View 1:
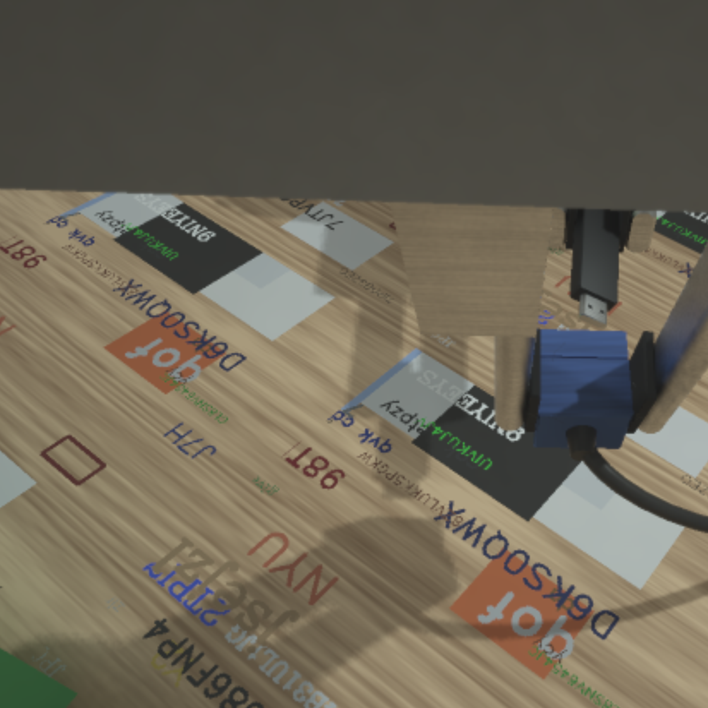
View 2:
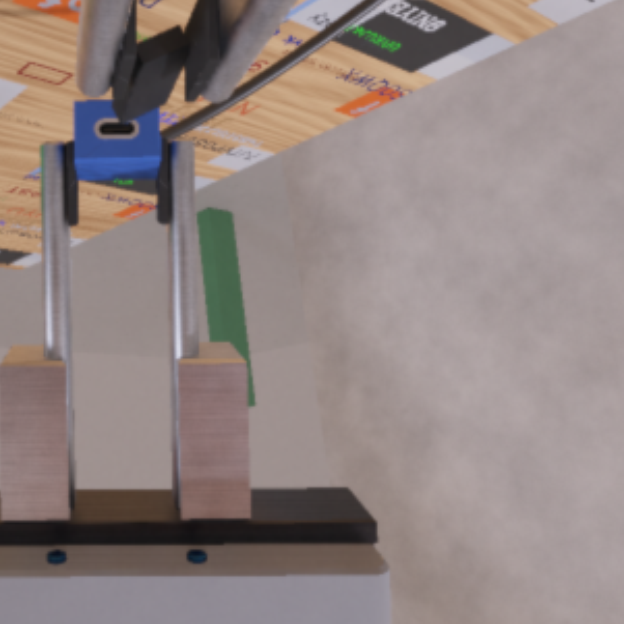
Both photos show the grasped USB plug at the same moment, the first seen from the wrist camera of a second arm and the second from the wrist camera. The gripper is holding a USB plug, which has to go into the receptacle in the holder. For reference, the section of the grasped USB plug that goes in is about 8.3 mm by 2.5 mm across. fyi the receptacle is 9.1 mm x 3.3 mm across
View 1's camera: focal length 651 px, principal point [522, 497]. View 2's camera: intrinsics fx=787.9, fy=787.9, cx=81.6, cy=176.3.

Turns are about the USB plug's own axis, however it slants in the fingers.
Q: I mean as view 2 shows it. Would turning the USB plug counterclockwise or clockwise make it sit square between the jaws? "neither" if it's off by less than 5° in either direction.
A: Clockwise
